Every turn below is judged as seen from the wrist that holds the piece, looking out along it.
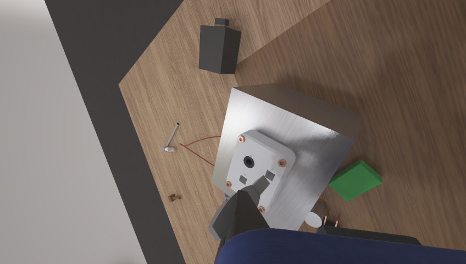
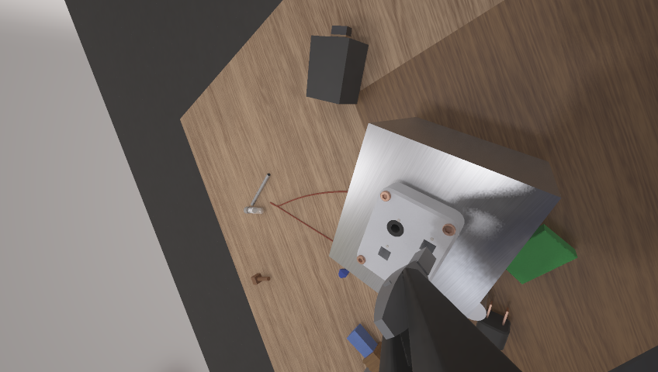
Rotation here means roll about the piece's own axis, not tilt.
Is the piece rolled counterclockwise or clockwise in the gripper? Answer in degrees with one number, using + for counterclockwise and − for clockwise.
-22
